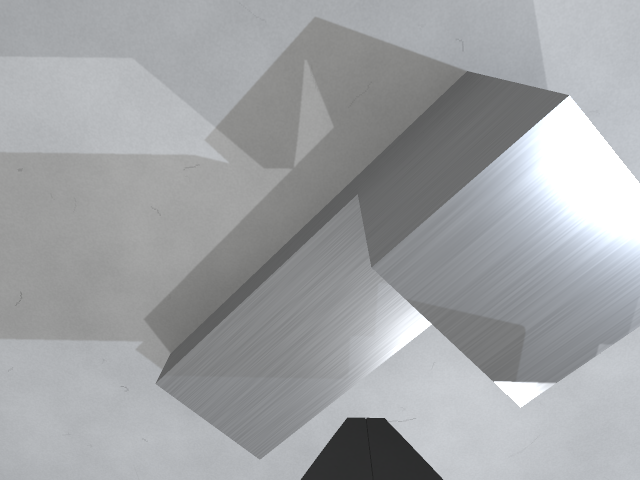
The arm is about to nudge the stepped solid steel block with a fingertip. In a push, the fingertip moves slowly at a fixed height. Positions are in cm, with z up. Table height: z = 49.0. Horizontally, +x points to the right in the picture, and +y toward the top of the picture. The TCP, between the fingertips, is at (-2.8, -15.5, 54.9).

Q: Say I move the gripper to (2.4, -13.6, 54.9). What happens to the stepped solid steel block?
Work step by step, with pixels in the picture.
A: The push goes from (364, 432) to (601, 367).
In the picture, it goes mostly right.
The center of mass is at (411, 263). Projected to the push's height, it's at (436, 332).
The push's line passes below the center of mass.
Pushing right, below the center of mass, turns it counterclockwise.
Answer: It slides, and turns counterclockwise by about 20° (seen from above).
